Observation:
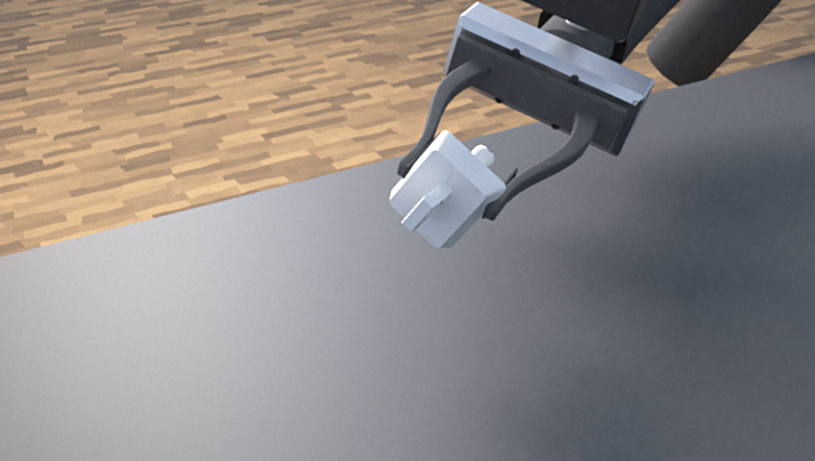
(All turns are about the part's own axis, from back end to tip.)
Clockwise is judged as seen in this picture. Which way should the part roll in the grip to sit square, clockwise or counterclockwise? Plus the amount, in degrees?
19° counterclockwise
